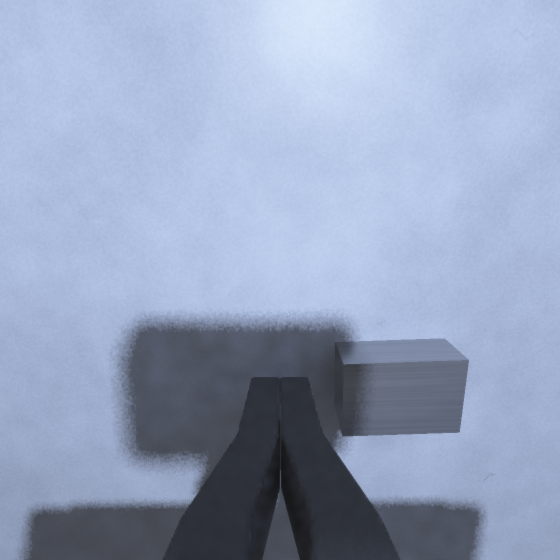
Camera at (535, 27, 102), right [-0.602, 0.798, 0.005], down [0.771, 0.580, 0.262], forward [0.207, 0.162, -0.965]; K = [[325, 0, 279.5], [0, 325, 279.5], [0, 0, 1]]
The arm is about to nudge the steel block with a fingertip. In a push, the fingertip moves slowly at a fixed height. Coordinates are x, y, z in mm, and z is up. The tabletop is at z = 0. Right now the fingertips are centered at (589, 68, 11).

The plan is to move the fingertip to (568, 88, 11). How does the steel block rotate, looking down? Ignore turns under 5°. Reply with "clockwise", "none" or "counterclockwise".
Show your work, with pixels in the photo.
The push goes from (279, 404) to (368, 394).
In the photo, it goes mostly right.
The center of mass is at (395, 385). Projected to the push's height, it's at (398, 391).
The push's line passes through the center of mass.
Pushing right, through the center of mass, slides it with almost no turn.
Answer: none

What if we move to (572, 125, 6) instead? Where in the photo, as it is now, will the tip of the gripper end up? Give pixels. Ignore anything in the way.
(435, 445)

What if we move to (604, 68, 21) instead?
(249, 460)
